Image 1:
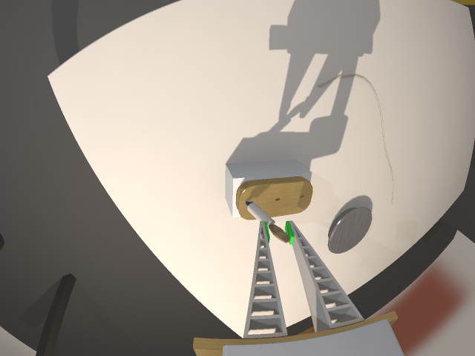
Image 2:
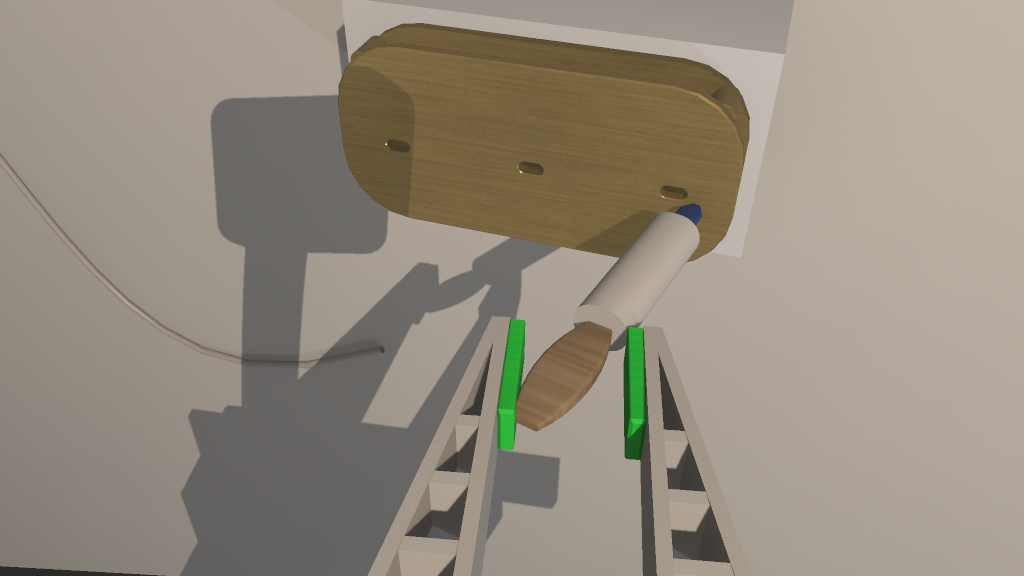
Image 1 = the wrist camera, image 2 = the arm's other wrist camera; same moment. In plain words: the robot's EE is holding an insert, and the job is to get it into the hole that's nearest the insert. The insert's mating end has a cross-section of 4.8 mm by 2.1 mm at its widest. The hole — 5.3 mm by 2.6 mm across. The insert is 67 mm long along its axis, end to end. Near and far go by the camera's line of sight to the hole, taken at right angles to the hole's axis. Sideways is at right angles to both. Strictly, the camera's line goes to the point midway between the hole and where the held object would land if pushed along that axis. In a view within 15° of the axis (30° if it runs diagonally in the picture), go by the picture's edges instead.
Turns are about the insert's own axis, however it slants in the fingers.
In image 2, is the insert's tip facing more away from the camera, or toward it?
Away
